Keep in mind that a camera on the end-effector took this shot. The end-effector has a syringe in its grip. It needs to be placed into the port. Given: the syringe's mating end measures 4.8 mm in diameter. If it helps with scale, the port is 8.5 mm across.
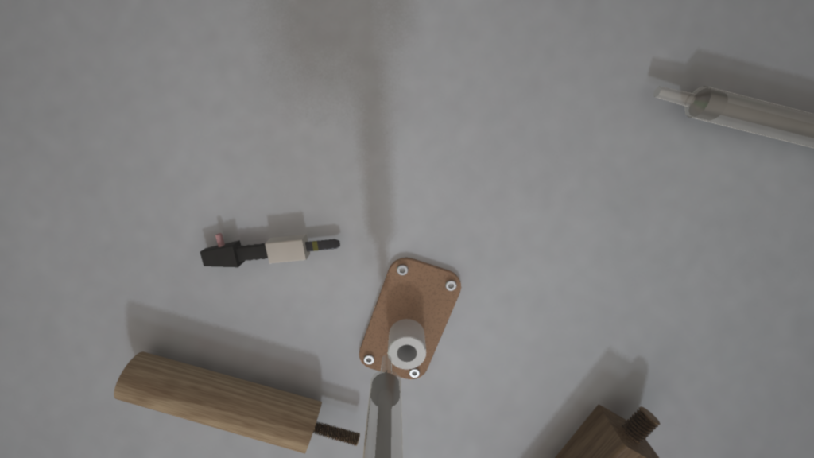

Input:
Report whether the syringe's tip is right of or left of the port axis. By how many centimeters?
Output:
Left, 0.83 cm
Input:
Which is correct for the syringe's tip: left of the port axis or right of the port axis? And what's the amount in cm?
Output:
Left, 0.83 cm
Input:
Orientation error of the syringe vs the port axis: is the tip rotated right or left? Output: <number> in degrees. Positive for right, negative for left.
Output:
-1
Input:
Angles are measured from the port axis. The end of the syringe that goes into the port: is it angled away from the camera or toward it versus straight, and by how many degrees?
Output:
Away from the camera, 4°
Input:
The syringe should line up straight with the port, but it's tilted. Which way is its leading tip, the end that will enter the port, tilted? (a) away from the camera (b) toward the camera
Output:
a
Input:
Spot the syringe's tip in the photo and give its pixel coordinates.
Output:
(386, 358)
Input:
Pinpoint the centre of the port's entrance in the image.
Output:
(406, 353)
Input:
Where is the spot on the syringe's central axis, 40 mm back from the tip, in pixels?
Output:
(384, 430)
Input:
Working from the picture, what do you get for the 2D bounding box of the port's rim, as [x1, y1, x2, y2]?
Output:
[397, 344, 416, 361]
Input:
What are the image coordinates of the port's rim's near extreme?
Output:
(407, 344)
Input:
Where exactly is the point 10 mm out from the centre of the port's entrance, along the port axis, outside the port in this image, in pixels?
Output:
(407, 368)
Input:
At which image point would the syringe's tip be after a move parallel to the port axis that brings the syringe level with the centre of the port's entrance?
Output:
(387, 352)
